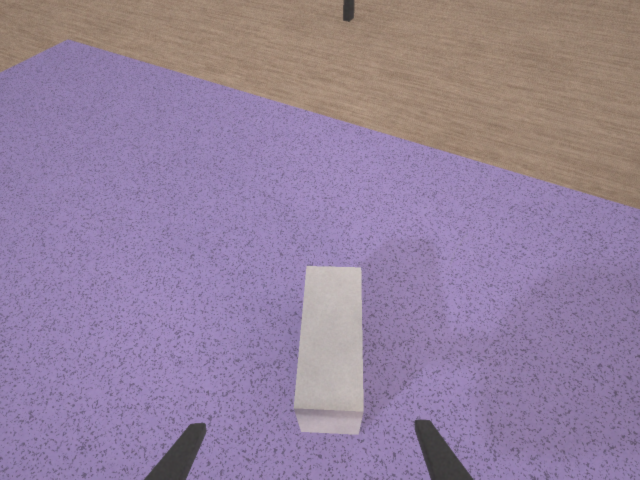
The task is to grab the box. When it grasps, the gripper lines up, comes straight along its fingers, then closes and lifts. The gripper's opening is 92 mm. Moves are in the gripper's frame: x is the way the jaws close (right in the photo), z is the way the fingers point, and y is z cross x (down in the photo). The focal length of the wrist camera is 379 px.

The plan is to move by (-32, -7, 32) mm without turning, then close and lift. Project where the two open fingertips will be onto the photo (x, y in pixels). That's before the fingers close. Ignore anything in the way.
(164, 374) and (339, 371)

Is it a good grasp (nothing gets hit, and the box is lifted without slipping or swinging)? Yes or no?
No

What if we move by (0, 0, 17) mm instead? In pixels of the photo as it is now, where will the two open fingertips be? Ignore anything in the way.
(216, 404) and (406, 401)

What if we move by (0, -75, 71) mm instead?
(232, 233) and (389, 229)

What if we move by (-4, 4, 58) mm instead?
(230, 366) and (385, 363)

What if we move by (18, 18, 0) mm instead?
(248, 462) and (452, 460)
